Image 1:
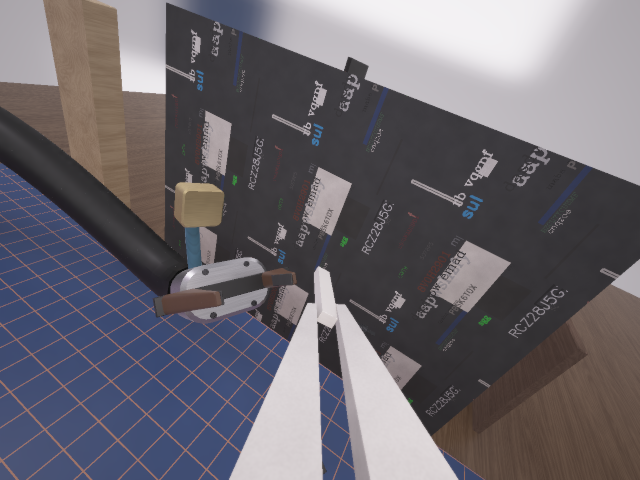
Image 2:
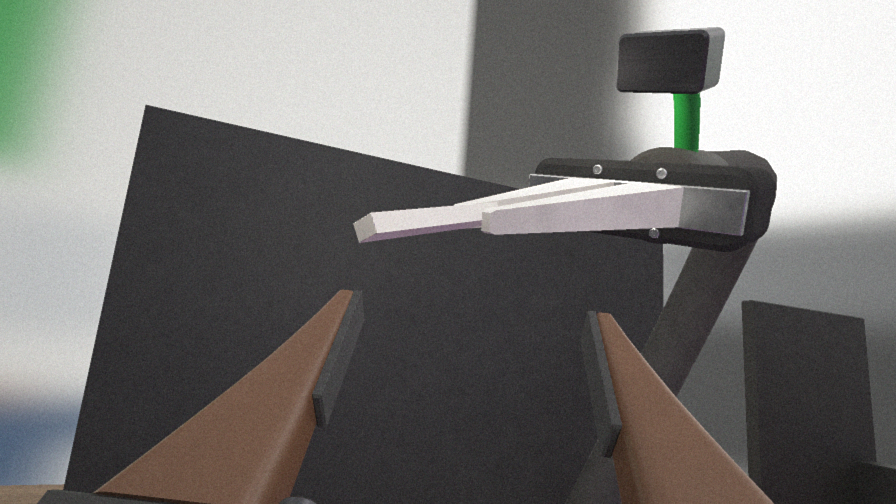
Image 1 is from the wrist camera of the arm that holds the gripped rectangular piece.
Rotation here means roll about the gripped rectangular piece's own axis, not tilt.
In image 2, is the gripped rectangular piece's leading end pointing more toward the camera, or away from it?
Toward

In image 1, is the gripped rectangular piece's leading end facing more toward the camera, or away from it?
Away

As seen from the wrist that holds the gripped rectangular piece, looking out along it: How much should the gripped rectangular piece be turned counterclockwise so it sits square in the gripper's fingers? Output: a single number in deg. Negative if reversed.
+27.1

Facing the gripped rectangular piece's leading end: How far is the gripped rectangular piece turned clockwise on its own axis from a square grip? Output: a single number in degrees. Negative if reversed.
-27.1

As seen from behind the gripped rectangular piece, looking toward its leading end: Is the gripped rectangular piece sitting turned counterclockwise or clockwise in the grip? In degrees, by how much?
Clockwise, 27.1°
